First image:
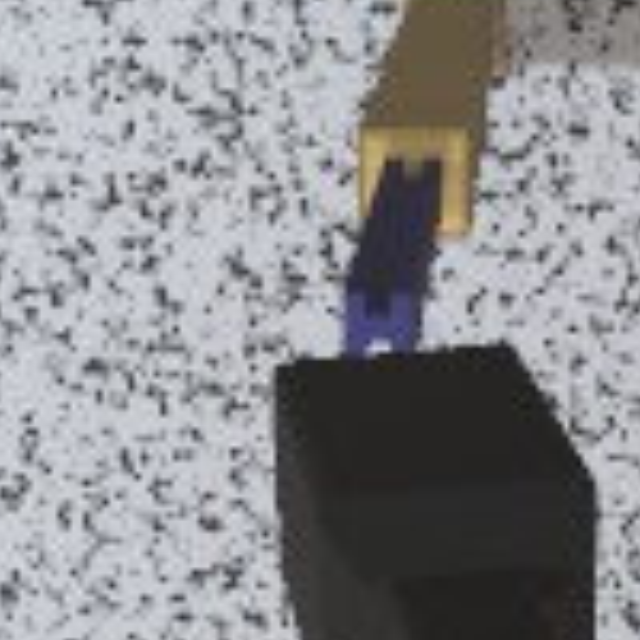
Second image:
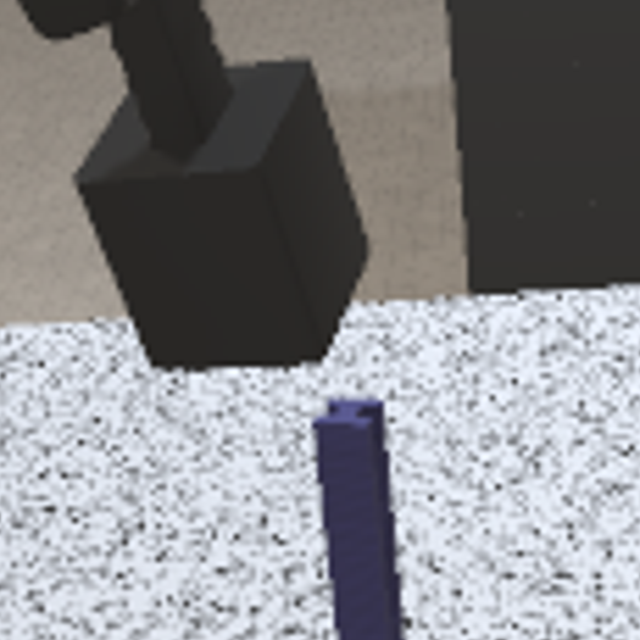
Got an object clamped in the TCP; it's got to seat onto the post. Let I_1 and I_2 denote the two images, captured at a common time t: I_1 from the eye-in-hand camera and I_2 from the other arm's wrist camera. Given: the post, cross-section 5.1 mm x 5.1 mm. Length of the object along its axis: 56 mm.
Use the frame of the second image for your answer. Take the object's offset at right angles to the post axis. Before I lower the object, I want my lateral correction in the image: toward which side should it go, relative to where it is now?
The right.
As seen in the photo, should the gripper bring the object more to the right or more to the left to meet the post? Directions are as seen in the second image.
It should bring it more to the right.
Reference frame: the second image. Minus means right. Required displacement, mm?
-7 mm
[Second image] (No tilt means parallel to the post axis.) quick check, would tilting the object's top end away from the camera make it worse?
no
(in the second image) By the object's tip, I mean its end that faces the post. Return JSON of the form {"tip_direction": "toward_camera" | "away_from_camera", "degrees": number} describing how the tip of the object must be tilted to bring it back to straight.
{"tip_direction": "toward_camera", "degrees": 12}
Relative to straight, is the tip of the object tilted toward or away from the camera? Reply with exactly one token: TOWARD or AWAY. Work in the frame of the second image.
AWAY
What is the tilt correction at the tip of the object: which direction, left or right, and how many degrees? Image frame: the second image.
Left, 11°
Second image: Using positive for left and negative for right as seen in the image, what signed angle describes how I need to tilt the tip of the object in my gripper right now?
11°
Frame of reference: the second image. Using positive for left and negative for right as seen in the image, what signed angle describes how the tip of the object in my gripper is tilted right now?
-11°
